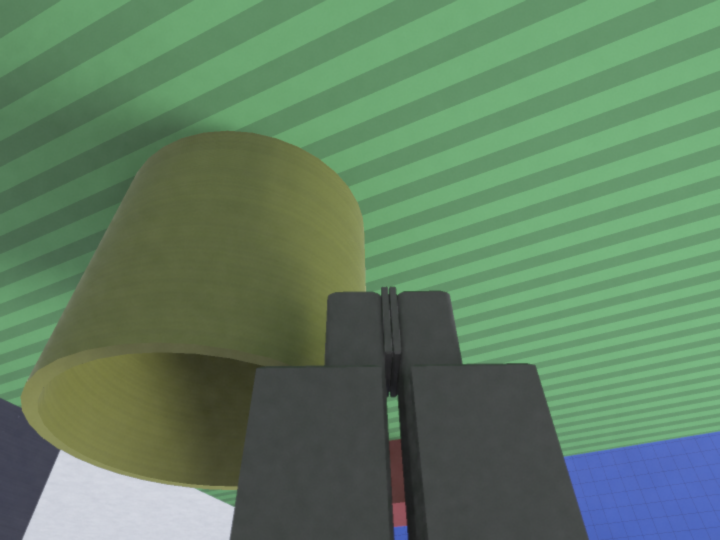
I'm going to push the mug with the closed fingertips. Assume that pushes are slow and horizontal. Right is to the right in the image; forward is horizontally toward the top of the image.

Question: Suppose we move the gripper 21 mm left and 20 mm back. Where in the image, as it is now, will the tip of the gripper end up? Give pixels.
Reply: (299, 362)

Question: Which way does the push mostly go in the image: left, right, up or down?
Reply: left

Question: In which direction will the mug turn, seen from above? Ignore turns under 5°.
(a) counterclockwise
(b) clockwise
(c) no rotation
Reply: c

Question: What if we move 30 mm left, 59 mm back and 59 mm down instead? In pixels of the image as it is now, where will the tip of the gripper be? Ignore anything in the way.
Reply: (296, 285)

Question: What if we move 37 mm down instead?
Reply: (380, 205)
